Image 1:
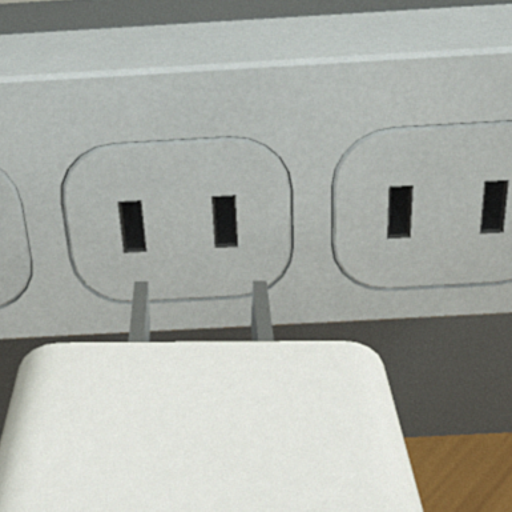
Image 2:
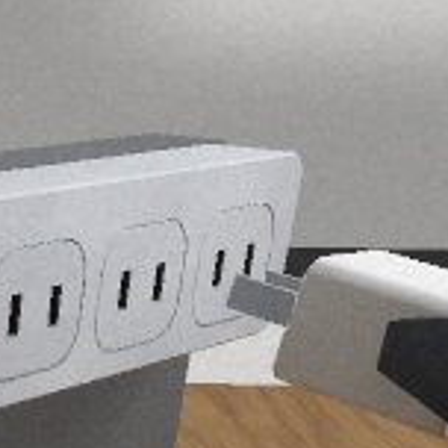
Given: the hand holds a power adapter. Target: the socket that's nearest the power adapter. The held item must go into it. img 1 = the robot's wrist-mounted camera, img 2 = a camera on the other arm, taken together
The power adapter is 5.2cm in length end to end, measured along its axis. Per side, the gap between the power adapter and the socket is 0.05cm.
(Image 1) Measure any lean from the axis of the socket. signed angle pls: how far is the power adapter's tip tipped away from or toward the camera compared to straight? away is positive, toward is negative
-7.3°
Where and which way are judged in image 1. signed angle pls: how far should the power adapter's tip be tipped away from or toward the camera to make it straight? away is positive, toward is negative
+7.3°
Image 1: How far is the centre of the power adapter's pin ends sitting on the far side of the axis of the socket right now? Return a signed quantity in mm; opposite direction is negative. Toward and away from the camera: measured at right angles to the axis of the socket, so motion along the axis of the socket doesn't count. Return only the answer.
-3
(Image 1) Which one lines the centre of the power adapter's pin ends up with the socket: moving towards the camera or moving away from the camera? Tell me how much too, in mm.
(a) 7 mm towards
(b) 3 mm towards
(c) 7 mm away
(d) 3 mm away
d
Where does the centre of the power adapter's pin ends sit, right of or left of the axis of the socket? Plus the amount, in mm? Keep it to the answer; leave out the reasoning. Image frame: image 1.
3 mm right
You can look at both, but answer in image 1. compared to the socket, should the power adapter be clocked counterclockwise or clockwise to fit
counterclockwise
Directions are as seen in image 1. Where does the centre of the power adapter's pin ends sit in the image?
x=200, y=300
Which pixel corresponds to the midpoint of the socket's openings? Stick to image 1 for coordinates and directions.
x=178, y=224
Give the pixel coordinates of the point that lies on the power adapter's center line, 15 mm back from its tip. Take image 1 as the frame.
x=201, y=409
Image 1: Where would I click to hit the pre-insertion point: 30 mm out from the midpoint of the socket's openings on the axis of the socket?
x=170, y=367
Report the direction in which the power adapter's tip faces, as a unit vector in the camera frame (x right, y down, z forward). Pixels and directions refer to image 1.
[-0.01, -0.52, 0.86]
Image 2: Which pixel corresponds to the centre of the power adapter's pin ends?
x=247, y=287
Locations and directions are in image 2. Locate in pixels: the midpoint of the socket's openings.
x=141, y=286
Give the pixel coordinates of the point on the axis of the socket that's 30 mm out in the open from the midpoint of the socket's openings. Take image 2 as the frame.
x=272, y=309
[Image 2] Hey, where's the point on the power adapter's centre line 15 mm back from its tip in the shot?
x=315, y=309
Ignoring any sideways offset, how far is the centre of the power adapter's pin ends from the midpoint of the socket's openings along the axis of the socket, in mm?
22 mm
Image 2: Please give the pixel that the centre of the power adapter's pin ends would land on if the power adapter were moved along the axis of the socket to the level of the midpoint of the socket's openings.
x=152, y=271
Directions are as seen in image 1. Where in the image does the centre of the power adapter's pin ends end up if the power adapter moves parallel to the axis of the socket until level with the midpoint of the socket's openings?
x=201, y=206
